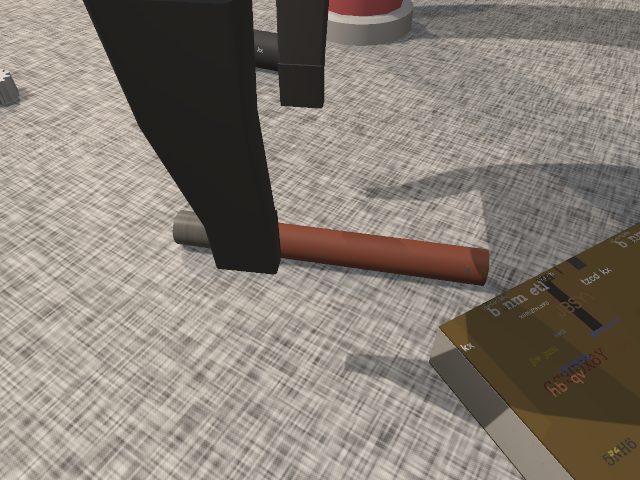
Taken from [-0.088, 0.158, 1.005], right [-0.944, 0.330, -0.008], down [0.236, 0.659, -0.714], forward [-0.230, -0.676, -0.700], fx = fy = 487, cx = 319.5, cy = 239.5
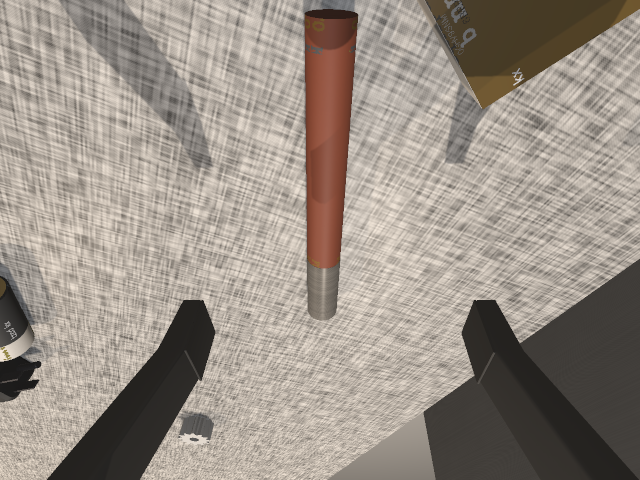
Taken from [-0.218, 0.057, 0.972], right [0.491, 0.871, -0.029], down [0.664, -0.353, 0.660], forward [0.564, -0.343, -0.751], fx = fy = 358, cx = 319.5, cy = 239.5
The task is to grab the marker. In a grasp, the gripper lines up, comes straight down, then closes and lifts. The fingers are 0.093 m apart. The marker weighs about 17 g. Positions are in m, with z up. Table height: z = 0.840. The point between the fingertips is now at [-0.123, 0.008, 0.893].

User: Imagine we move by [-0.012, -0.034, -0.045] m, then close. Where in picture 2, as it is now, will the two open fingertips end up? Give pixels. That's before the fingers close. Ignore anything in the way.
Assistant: [162, 244] and [358, 243]

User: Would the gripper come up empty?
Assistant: No.

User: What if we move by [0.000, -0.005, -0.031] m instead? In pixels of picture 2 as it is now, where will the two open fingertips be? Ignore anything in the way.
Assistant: [218, 262] and [434, 261]

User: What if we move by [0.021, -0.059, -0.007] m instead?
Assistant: [147, 362] and [344, 363]
